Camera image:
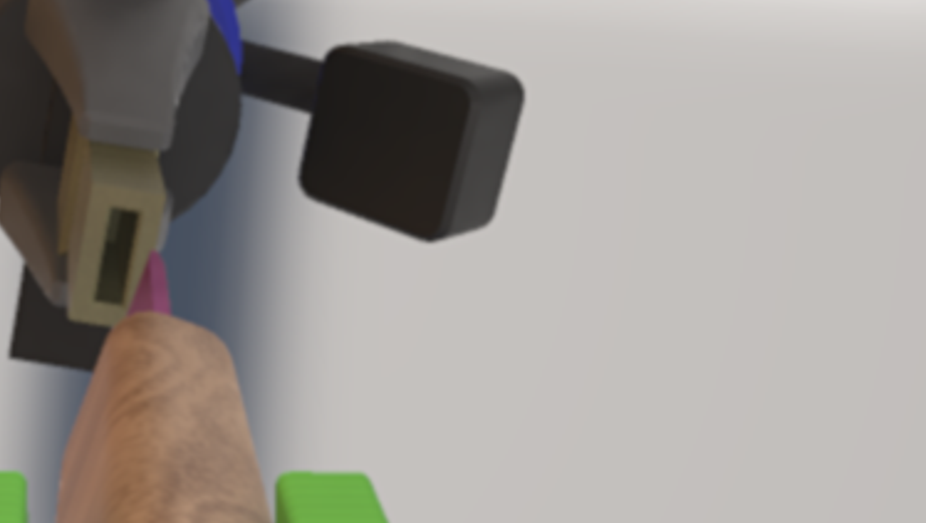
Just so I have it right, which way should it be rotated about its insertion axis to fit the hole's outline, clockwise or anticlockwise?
Anticlockwise

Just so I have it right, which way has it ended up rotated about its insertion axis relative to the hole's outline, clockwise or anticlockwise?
Clockwise

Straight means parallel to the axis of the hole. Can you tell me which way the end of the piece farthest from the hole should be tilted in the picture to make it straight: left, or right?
Right

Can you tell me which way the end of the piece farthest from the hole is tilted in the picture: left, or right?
Left

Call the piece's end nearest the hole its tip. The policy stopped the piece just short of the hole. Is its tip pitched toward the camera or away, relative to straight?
Its tip is pitched away from the camera.

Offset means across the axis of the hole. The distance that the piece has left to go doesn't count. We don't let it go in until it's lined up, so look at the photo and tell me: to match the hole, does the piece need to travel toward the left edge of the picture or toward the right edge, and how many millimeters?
Toward the left edge, 2.7 mm

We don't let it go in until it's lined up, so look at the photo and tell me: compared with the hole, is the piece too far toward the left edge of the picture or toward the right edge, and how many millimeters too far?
Toward the right edge, 2.7 mm
